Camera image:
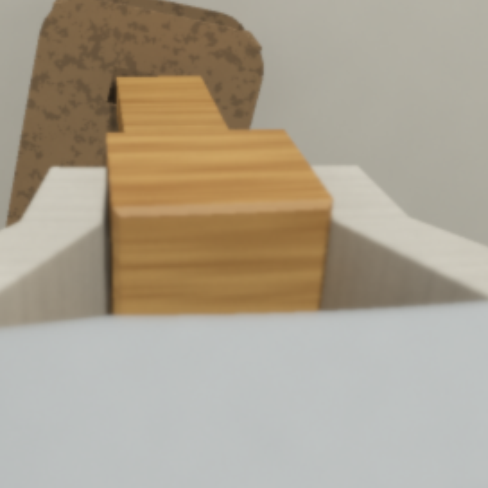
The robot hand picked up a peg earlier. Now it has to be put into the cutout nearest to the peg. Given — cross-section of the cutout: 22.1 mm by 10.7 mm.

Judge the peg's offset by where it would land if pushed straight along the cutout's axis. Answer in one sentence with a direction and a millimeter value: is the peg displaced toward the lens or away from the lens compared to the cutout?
It is displaced 1.0 mm toward the lens.

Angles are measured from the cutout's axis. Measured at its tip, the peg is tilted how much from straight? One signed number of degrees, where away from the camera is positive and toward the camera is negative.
-2°

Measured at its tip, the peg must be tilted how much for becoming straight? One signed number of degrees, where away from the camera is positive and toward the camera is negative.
+2°

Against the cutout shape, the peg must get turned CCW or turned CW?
CW

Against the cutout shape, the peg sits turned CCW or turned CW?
CCW

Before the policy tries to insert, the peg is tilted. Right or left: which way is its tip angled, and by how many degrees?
Left, 4 degrees

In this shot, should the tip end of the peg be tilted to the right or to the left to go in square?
It should be tilted to the right.

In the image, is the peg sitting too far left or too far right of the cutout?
Right

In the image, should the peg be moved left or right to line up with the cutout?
Left
